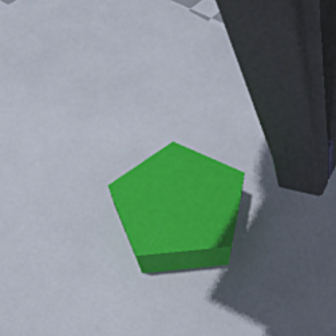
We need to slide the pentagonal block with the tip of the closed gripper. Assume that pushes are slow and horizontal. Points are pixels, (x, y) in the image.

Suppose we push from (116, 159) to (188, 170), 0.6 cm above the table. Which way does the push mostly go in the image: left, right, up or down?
right

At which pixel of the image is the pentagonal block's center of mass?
(179, 208)

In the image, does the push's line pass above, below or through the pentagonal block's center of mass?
Above it

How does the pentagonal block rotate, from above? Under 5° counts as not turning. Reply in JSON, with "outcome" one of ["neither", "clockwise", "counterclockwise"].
{"outcome": "clockwise"}
